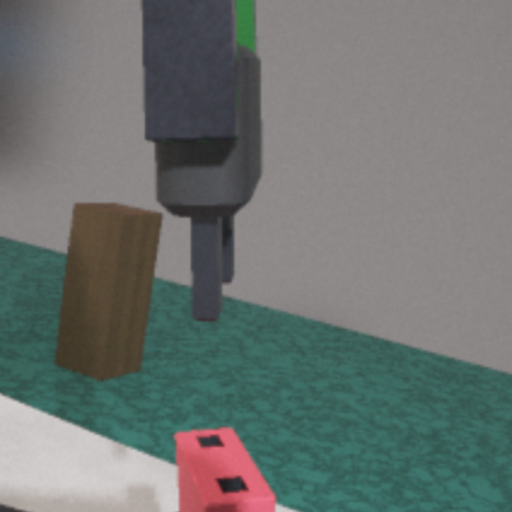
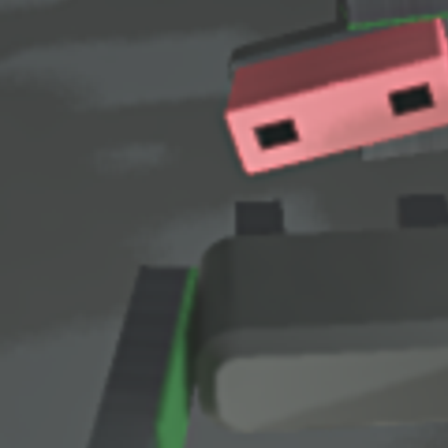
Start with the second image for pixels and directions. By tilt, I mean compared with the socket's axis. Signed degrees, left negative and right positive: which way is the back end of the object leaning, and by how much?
+6°
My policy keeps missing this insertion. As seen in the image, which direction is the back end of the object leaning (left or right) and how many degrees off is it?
Right, 6 degrees
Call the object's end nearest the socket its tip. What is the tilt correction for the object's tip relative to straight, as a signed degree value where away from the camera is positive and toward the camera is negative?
-2°
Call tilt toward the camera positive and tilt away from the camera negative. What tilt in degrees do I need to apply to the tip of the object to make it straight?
+2°
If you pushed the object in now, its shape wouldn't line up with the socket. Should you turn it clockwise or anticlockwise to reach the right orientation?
Turn it anticlockwise.
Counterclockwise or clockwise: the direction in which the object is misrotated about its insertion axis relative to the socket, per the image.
clockwise
